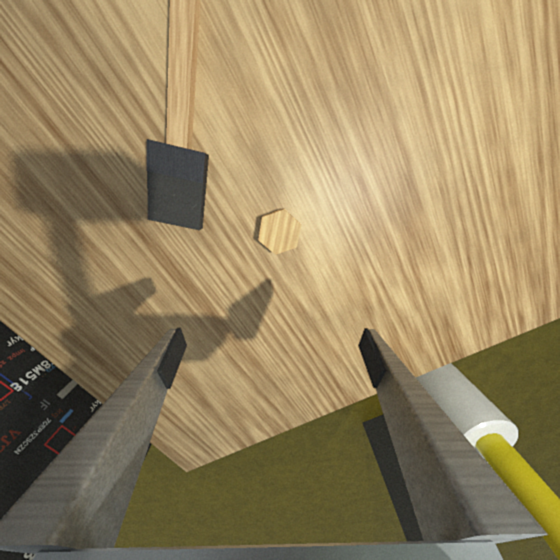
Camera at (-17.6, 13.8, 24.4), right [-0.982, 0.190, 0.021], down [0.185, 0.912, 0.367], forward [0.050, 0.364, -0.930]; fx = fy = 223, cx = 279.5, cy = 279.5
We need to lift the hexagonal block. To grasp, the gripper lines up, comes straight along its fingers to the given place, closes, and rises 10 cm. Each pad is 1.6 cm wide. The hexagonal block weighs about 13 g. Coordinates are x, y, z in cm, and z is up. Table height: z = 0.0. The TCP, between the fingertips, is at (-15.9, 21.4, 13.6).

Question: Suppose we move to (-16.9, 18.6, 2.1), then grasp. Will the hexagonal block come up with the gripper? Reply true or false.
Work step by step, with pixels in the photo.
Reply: Open fingertips: (227, 242) and (327, 244)
Their height above the table: 2.1 cm
Way in: clear.
Between the pads: nothing. They close 0.4 cm short of it.
Answer: false

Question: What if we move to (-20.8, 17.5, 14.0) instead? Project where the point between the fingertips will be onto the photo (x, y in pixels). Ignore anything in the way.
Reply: (354, 258)

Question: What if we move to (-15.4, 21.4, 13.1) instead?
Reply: (264, 332)

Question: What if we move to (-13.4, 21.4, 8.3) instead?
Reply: (242, 301)

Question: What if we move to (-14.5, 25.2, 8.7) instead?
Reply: (266, 341)

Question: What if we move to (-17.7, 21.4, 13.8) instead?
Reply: (304, 332)

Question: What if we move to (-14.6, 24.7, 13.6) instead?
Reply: (263, 383)

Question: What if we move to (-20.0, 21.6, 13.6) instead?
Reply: (343, 327)

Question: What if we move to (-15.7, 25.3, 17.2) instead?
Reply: (284, 448)
